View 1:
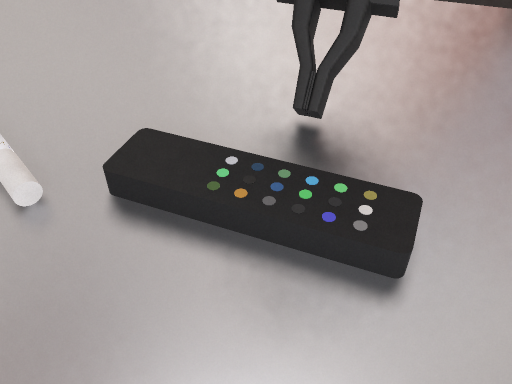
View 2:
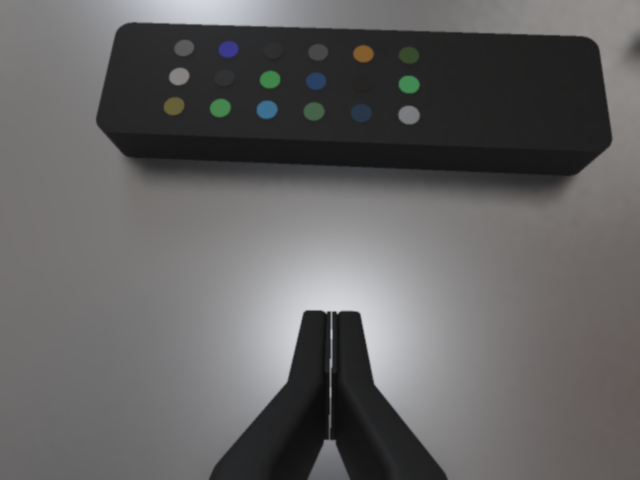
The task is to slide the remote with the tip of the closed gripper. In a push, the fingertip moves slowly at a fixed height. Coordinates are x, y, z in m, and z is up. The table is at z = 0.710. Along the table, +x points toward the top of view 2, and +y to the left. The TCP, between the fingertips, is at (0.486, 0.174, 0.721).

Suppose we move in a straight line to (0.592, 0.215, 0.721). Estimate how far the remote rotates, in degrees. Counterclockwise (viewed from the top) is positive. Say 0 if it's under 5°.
-27

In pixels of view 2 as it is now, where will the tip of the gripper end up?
(221, 54)

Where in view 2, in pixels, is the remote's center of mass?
(349, 98)

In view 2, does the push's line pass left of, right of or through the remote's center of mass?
Left of it

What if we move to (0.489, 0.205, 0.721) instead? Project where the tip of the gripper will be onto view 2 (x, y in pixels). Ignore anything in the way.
(231, 331)
